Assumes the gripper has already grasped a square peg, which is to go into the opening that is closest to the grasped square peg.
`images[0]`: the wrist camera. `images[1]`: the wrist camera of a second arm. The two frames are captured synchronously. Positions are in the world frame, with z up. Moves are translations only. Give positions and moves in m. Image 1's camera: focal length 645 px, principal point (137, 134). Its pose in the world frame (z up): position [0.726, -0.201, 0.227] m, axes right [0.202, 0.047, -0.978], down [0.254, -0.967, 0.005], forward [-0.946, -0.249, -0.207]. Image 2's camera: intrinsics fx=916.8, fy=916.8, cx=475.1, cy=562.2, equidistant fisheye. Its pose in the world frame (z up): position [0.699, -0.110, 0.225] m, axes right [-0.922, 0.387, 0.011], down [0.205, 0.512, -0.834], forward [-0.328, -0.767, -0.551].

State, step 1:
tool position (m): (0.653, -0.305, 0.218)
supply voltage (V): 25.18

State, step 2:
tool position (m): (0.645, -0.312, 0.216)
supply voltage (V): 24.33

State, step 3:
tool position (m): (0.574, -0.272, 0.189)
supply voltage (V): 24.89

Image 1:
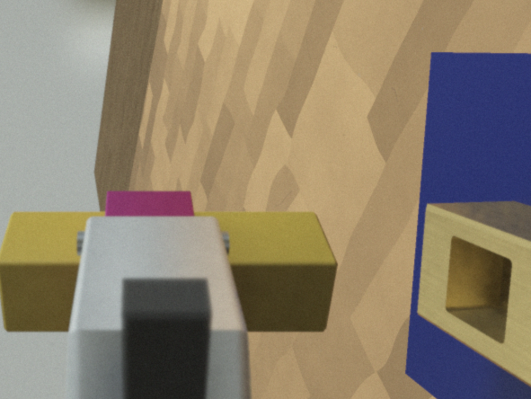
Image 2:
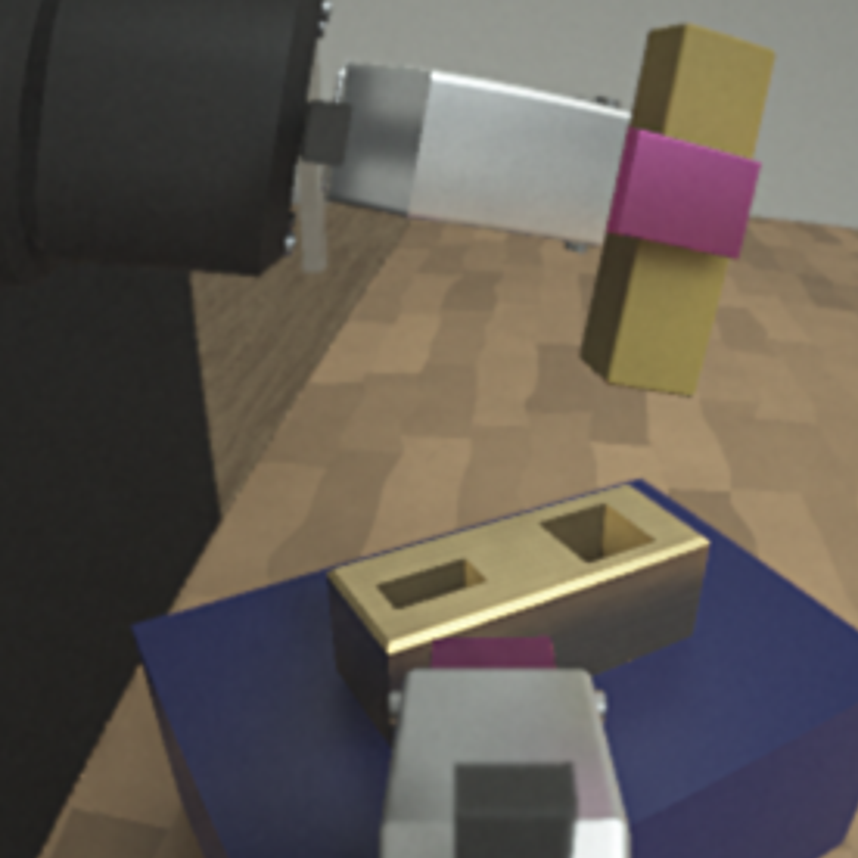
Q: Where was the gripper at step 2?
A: (0.645, -0.312, 0.216)
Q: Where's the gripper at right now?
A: (0.574, -0.272, 0.189)
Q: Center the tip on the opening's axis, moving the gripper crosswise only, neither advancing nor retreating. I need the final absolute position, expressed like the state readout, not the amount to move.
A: (0.577, -0.278, 0.189)
